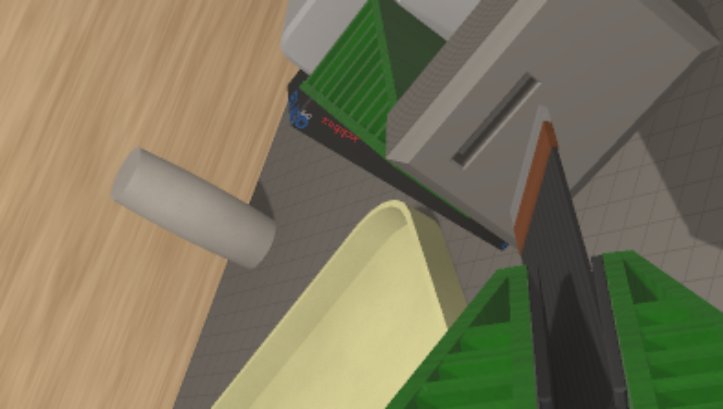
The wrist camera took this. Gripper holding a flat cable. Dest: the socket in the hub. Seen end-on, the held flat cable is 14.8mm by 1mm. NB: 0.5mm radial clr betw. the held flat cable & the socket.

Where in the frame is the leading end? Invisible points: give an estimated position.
(528, 160)
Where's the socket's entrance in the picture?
(494, 122)
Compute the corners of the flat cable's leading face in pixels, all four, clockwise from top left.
(538, 104), (547, 105), (518, 212), (510, 210)
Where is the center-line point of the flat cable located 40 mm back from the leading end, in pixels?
(577, 365)
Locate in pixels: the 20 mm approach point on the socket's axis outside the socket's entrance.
(503, 195)
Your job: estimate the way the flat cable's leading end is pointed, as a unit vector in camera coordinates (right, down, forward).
[-0.08, -0.65, 0.76]
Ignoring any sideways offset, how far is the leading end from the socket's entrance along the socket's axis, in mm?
16.7 mm
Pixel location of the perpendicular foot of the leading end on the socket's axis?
(502, 182)
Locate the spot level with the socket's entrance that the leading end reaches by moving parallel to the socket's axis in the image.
(518, 101)
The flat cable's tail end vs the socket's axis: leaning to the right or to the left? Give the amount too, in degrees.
right, 2 deg
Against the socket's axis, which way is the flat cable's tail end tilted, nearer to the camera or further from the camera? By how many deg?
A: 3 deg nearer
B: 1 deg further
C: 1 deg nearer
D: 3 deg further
D
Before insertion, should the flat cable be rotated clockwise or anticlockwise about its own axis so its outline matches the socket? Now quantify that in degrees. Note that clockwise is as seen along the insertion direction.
clockwise, 27 deg
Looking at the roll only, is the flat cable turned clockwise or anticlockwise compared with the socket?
anticlockwise
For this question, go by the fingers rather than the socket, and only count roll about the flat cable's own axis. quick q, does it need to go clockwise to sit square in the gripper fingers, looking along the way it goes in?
no
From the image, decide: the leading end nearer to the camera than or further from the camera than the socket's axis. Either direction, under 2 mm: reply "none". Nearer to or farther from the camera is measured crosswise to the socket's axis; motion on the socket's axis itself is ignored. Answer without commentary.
nearer
